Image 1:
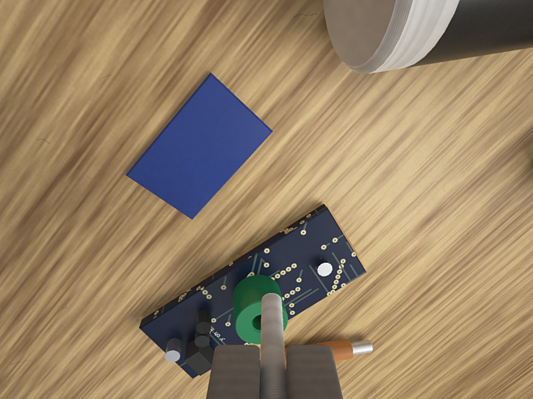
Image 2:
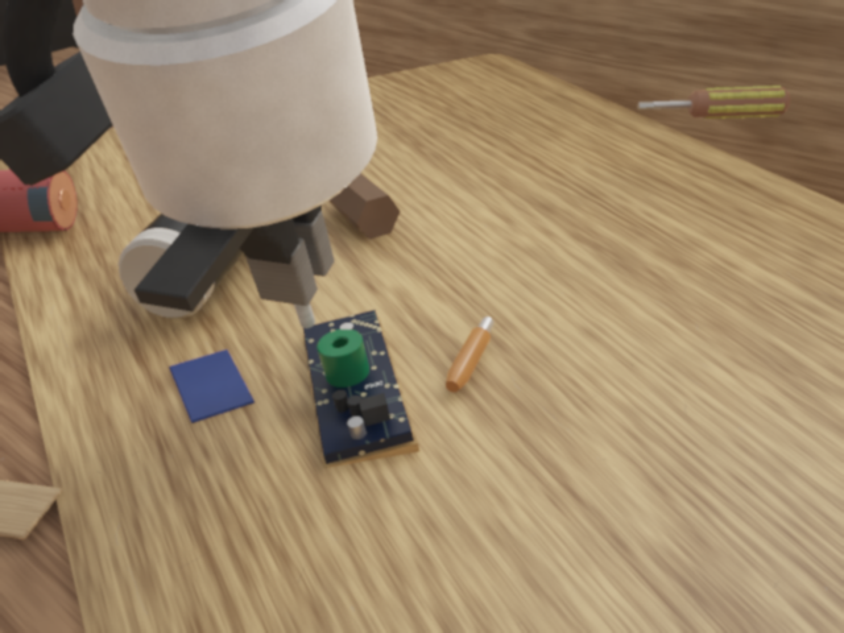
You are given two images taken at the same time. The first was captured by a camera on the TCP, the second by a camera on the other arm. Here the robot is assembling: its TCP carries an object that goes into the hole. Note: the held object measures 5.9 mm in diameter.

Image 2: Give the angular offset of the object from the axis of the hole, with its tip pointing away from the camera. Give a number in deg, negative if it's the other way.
9
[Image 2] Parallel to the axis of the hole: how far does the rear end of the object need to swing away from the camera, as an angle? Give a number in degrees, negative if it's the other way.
9
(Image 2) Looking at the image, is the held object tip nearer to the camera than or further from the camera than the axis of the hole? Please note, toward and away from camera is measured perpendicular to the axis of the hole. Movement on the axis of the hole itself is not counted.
Further
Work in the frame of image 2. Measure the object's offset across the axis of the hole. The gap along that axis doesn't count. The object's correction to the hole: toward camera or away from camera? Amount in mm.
Toward camera, 9.4 mm.
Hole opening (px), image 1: [261, 323]
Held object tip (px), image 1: [271, 300]
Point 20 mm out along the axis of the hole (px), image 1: [270, 376]
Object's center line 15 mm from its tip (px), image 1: [272, 342]
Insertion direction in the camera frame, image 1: [-0.14, -0.32, 0.94]
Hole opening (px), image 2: [339, 342]
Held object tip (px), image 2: [307, 322]
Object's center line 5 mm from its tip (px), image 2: [304, 313]
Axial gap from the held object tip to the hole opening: 6.2 mm
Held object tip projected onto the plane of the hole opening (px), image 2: [311, 335]
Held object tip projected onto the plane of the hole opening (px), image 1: [268, 288]
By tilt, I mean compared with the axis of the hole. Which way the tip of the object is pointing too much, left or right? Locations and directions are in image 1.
It points too much to the right.
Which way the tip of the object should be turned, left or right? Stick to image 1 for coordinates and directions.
It should be turned to the left.
